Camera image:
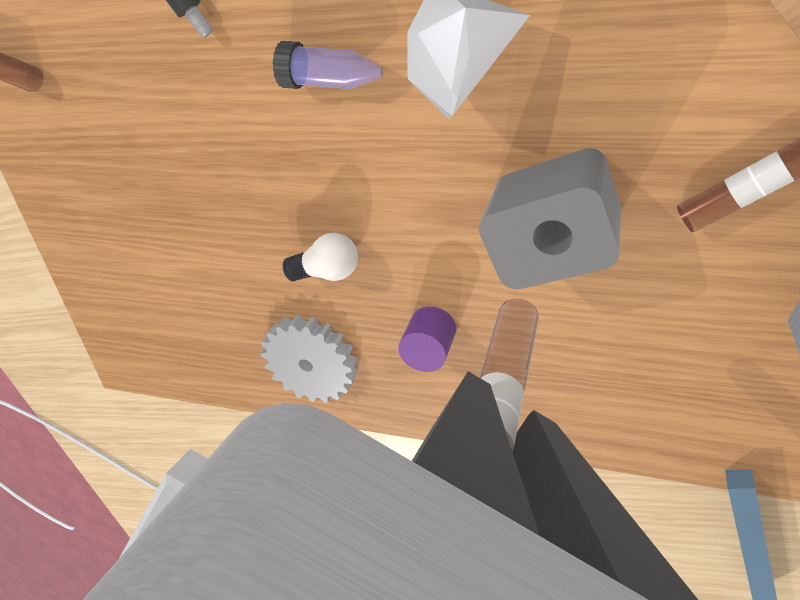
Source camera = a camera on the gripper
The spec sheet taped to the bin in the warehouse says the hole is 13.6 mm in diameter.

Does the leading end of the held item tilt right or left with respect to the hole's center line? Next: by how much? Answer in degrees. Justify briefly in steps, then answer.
Leading end at (518, 313)
30 mm back along its center line: (503, 378)
If it were straight, that would be at (501, 380)
The difference has a component of 0.9 px right
At about 4.04 px/mm, that's 0.9 / 4.04 = 0.2 mm
Its rear end leans asin(0.2 / 30) = 0° that way
Answer: 0°
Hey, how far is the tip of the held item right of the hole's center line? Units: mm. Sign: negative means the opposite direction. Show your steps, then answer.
Leading end at (518, 313), hole at (552, 237)
Gap along the axis ≈ 45.9 mm
Pushed straight in, it lands at (537, 238)
Its miss has a component of 14.0 px left
Scale that way ≈ 2.94 px/mm
Offset = 14.0 / 2.94 = 4.8 mm
Answer: -4.8
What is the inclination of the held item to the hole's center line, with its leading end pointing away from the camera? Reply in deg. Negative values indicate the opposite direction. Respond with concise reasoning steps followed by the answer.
Leading end at (518, 313)
30 mm back along its center line: (503, 378)
If it were straight, that would be at (501, 380)
The difference has a component of 2.8 px towards the camera
At about 2.96 px/mm, that's 2.8 / 2.96 = 0.9 mm
Its rear end leans asin(0.9 / 30) = 2° that way, so its leading end points away from the camera
Answer: 2
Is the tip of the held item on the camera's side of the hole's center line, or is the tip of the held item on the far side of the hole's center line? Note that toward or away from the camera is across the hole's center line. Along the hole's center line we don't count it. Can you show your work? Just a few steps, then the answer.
Leading end at (518, 313), hole at (552, 237)
Gap along the axis ≈ 45.9 mm
Pushed straight in, it lands at (537, 238)
Its miss has a component of 3.8 px away from the camera
Scale that way ≈ 2.55 px/mm
Offset = 3.8 / 2.55 = 1.5 mm
Answer: Far side
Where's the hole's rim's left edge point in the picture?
(533, 233)
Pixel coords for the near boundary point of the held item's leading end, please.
(522, 298)
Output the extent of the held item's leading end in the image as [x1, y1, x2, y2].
[501, 298, 536, 328]
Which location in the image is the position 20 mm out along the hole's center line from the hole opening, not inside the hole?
(546, 267)
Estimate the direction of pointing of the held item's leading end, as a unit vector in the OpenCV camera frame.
[0.29, -0.53, 0.80]
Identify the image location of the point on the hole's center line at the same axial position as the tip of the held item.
(536, 313)
